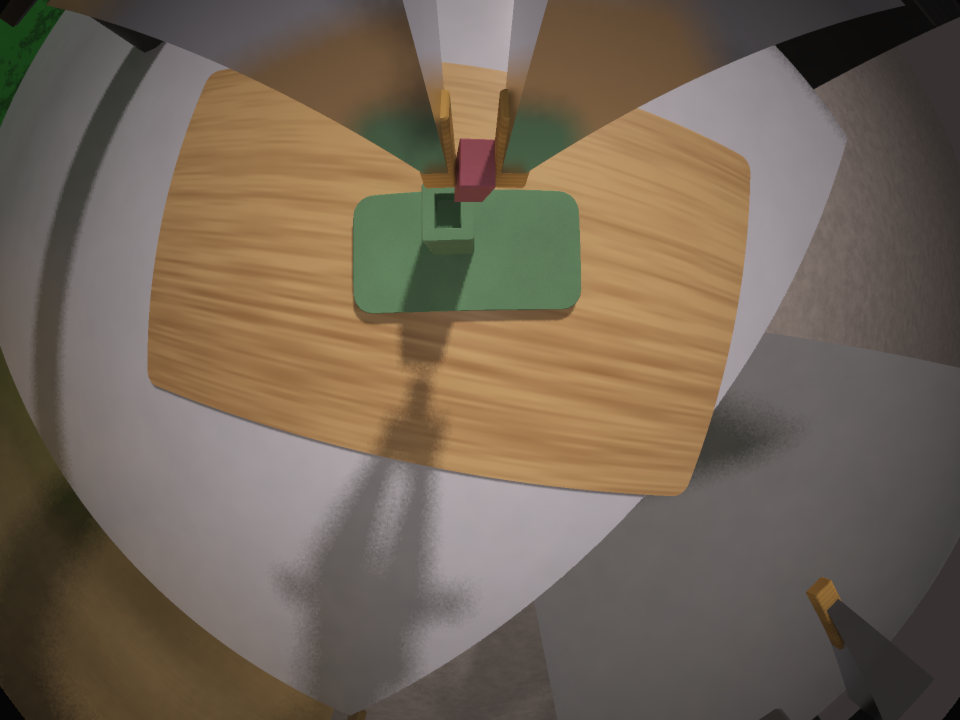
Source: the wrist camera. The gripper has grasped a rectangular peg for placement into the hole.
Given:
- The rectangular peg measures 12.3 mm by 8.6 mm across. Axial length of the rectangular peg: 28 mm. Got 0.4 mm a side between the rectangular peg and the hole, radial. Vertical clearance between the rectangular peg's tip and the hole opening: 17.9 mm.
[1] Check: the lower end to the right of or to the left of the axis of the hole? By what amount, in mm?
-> 8.4 mm right

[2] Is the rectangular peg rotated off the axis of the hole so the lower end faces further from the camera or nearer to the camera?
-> further

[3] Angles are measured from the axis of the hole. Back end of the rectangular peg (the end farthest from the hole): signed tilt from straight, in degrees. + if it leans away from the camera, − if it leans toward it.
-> -9°

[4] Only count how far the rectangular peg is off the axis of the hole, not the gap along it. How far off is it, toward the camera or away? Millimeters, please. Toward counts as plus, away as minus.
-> -3.2 mm

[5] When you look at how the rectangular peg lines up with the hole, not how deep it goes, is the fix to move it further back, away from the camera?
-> No

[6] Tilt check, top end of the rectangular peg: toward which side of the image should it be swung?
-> Left

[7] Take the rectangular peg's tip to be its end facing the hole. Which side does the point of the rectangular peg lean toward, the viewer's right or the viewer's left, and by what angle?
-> The viewer's left, 4°

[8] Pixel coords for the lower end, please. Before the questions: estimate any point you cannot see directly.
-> [468, 183]

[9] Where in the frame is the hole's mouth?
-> [447, 210]

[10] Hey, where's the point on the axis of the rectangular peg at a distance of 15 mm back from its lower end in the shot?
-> [472, 173]

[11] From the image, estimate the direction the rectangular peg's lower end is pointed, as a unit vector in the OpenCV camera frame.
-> [-0.12, -0.27, 0.96]

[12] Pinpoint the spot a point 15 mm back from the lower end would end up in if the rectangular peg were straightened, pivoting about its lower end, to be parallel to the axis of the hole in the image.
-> [467, 166]

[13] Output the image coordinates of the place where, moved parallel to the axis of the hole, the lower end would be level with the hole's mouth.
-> [469, 198]

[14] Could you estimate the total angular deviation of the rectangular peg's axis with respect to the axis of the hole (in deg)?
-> 10

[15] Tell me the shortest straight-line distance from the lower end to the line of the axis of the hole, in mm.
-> 9.0
